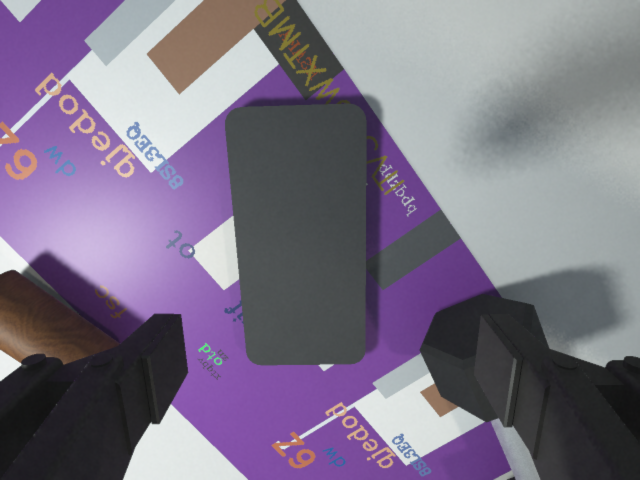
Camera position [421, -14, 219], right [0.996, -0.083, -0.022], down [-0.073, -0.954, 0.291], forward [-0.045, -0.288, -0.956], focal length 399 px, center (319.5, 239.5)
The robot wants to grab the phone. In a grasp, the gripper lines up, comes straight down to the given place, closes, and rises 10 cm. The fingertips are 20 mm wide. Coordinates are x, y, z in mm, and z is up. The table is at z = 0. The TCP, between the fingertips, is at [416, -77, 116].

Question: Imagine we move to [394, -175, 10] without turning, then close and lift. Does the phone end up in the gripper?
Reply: No.

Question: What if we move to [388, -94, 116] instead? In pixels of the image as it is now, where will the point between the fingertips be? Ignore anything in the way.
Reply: [242, 397]

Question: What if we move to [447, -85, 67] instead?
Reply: [404, 291]

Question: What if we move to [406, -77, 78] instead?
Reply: [302, 291]

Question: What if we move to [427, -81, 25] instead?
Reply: [350, 253]

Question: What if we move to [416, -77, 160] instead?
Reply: [330, 468]

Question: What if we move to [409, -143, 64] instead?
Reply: [324, 409]

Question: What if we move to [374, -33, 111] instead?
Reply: [166, 205]

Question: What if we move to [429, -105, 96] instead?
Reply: [372, 380]
